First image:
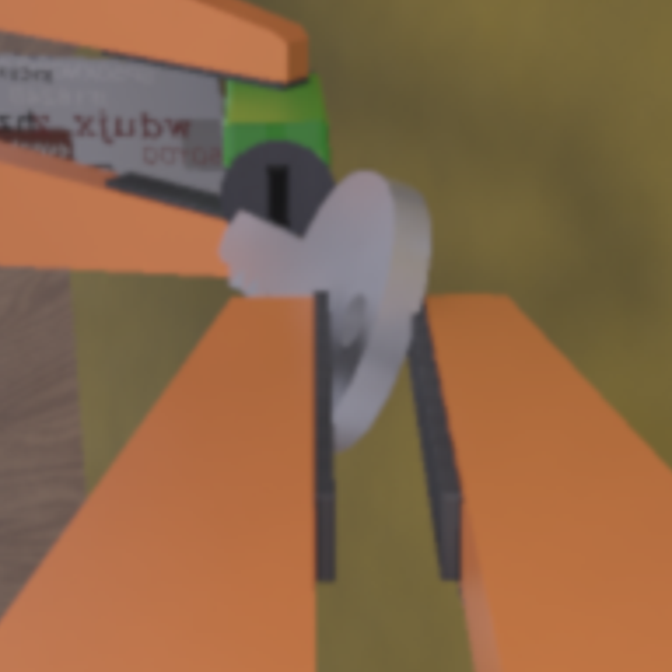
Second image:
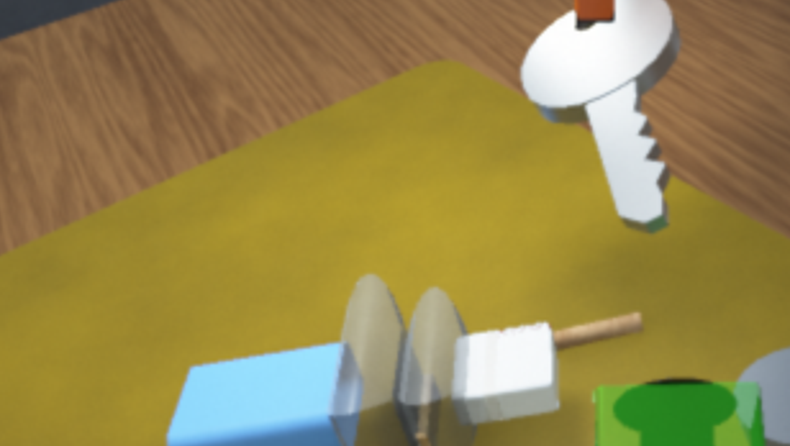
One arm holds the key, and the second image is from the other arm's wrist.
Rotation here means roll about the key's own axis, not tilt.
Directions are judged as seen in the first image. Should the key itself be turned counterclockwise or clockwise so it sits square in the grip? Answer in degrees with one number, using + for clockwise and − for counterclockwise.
-20.6
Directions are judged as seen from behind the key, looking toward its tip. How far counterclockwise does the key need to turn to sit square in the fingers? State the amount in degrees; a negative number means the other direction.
+20.6
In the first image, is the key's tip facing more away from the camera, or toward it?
Away
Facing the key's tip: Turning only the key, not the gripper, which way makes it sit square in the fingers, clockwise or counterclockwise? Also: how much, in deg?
Clockwise, 20.6°
